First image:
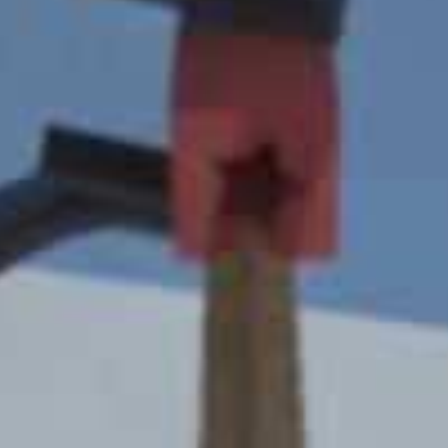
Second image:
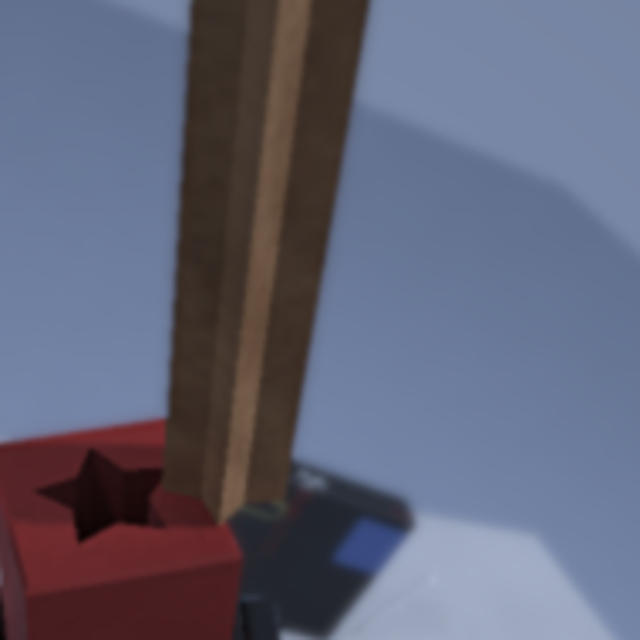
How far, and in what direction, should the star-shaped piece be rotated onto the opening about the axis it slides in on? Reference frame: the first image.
14 degrees clockwise
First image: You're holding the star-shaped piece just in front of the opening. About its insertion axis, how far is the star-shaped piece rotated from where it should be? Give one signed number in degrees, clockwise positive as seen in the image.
-14°
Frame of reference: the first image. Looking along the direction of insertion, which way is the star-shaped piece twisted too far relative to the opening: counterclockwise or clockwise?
counterclockwise
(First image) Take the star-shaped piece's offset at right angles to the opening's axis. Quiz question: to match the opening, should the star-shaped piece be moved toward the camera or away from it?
Toward it
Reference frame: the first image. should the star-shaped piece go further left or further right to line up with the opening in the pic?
further right
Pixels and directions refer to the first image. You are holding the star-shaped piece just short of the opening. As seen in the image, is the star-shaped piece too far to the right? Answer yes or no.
No
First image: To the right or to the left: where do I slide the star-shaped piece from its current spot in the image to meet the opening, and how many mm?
To the right, 1 mm
